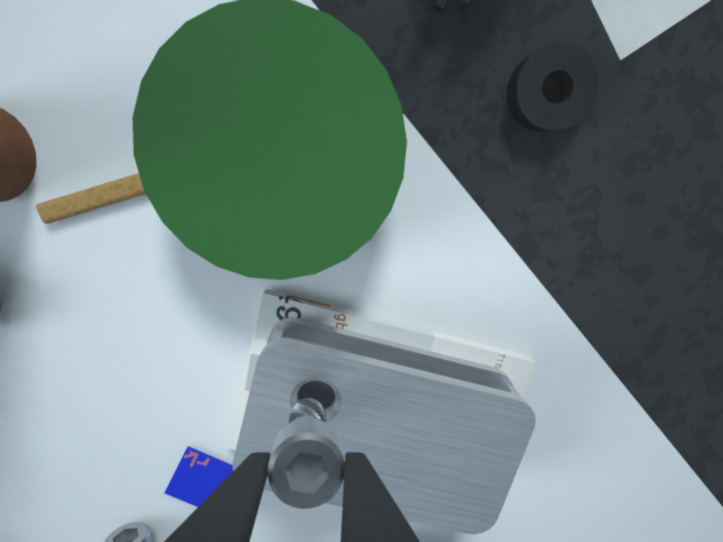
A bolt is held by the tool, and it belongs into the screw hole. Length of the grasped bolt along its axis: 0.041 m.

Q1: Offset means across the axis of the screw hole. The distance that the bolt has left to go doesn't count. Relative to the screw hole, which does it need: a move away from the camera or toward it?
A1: toward
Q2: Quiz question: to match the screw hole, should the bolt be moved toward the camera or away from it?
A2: Toward it
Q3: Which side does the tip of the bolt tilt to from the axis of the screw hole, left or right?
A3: Left
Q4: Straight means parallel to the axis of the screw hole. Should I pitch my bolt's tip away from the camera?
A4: No.
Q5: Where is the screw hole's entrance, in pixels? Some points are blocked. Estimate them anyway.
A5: [315, 401]
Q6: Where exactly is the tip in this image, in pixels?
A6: [307, 415]
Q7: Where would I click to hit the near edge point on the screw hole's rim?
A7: [318, 383]
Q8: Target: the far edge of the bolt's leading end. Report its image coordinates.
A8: [305, 432]
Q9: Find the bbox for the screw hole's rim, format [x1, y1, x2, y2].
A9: [295, 383, 335, 419]
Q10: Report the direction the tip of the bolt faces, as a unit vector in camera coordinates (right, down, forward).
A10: [-0.11, -0.02, 0.99]
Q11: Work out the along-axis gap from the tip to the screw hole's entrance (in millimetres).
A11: 3.0
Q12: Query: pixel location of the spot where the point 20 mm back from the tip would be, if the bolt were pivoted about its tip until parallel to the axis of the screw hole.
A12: [301, 453]
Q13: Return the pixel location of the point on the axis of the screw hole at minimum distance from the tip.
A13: [315, 406]
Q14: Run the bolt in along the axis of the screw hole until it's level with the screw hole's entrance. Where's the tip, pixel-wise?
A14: [308, 410]
